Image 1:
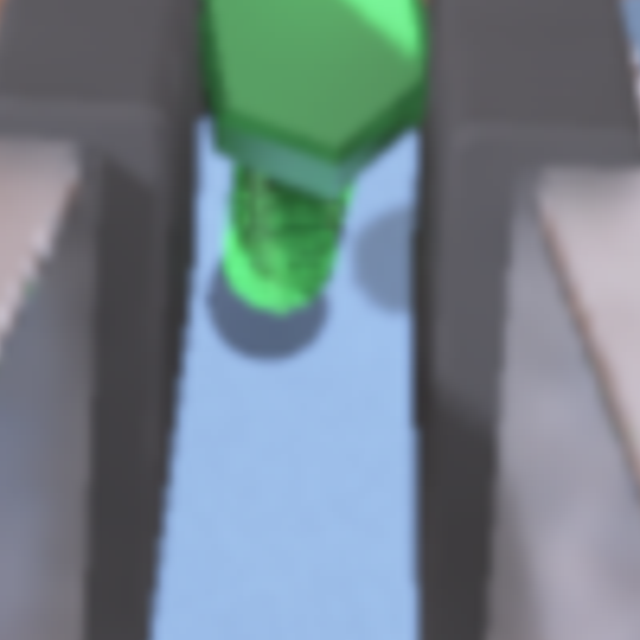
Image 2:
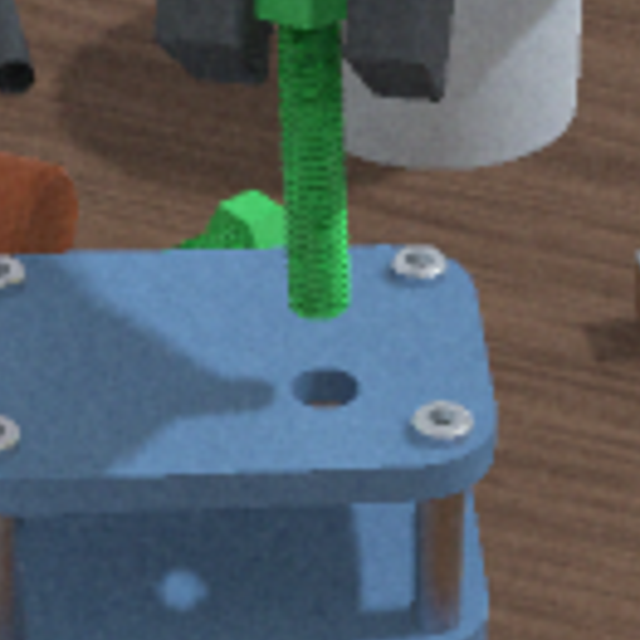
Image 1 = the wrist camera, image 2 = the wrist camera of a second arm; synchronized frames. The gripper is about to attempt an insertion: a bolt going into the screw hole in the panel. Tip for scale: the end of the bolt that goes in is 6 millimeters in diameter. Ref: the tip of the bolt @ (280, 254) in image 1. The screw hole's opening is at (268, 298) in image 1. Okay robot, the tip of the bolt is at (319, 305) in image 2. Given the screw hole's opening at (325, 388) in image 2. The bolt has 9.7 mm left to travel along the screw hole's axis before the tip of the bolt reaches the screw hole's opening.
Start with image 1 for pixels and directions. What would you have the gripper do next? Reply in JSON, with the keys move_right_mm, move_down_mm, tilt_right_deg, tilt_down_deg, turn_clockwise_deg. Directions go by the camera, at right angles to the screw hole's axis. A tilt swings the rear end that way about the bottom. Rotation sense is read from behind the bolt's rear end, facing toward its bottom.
{"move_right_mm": -0.6, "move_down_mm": 0.1, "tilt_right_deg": -2, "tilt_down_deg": 0, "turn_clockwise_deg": 0}
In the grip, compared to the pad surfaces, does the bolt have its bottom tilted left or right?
left
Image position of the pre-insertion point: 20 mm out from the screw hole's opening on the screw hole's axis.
(267, 206)
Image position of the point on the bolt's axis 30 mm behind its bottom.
(307, 93)
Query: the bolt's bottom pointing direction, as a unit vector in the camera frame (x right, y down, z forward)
[-0.05, 0.45, 0.89]
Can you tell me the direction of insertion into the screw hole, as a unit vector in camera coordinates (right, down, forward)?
[-0.01, 0.45, 0.89]
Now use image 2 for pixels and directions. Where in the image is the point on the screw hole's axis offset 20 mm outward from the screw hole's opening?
(326, 213)
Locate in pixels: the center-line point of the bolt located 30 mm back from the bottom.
(309, 29)
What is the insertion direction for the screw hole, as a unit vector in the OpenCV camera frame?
[-0.06, 0.84, 0.54]
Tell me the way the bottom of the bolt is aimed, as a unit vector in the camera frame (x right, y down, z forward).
[-0.03, 0.84, 0.54]
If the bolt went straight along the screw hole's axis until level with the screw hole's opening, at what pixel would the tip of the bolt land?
(318, 388)
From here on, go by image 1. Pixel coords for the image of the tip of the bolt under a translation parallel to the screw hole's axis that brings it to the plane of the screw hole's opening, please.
(280, 296)
